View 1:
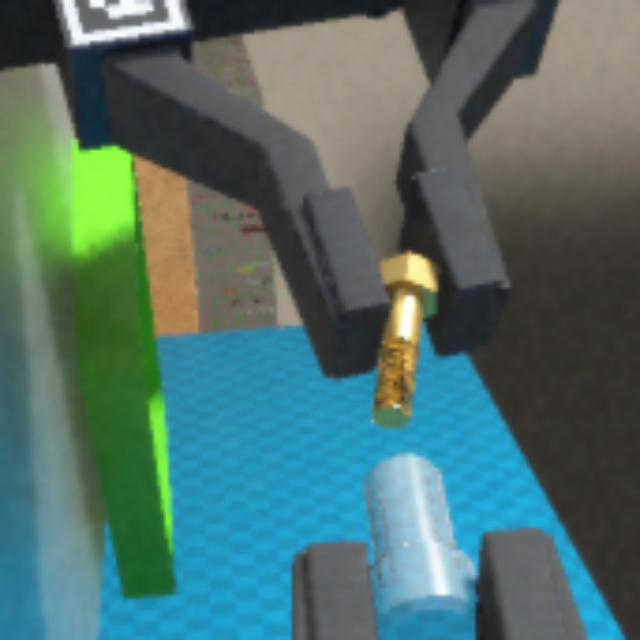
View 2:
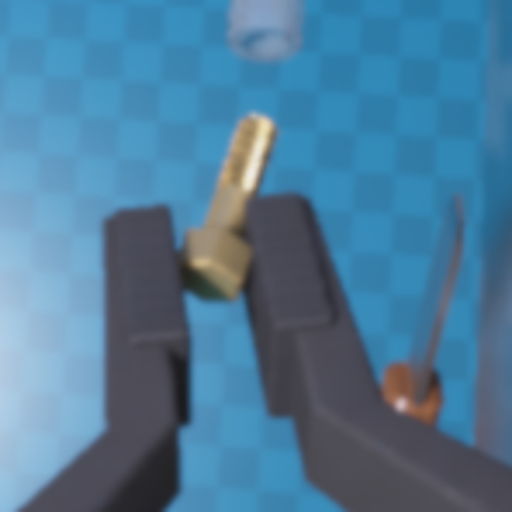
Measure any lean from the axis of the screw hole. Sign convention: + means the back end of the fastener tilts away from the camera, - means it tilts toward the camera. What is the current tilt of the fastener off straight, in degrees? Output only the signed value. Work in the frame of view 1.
-11
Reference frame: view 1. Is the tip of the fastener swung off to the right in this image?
No.
